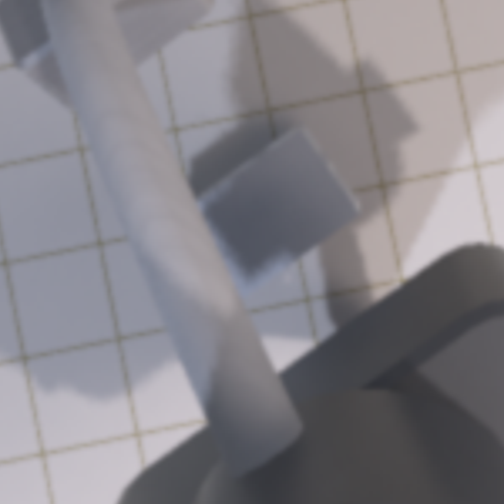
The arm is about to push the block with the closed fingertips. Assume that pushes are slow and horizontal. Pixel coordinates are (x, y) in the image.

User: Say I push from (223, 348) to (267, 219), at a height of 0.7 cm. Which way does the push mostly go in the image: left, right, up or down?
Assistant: up

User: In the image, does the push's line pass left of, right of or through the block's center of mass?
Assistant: Through it

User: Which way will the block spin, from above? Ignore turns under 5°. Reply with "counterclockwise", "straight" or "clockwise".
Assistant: straight
